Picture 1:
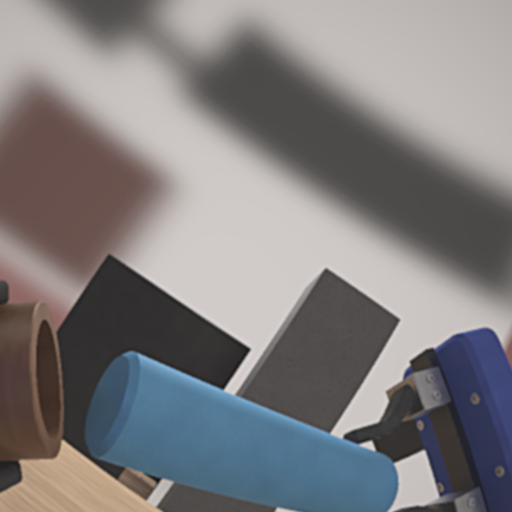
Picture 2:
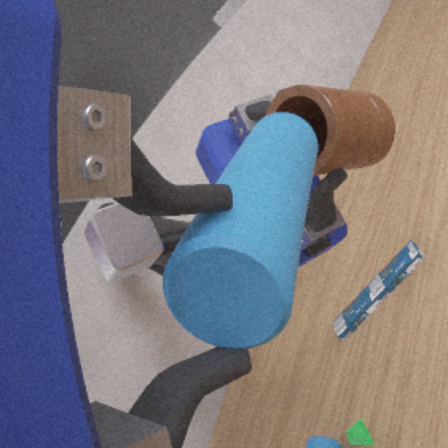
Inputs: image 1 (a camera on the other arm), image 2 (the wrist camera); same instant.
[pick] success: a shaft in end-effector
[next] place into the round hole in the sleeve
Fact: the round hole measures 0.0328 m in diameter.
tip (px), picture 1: (105, 401)
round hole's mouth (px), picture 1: (49, 379)
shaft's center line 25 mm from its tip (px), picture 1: (182, 429)
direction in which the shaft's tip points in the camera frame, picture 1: [-0.80, -0.41, -0.44]
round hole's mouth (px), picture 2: (298, 131)
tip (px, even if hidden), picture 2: (283, 146)
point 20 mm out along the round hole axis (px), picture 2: (271, 132)
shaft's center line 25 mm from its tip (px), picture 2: (275, 164)
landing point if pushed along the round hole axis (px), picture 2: (302, 144)
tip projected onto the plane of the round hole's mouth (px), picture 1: (51, 404)
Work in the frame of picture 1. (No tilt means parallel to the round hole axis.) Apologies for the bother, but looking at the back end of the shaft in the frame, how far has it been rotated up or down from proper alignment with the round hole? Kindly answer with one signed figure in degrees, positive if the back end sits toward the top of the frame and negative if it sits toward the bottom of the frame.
-25°
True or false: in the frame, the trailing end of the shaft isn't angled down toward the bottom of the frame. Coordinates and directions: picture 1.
False
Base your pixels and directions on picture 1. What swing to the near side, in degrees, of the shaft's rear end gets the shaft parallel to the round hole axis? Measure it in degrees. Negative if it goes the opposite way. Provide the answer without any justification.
23
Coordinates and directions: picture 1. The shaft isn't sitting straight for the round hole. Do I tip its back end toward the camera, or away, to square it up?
Toward
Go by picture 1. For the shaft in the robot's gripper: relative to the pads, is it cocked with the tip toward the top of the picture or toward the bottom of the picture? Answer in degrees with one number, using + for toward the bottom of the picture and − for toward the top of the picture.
-22
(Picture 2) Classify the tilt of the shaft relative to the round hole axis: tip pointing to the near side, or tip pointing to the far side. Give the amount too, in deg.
30 deg to the far side
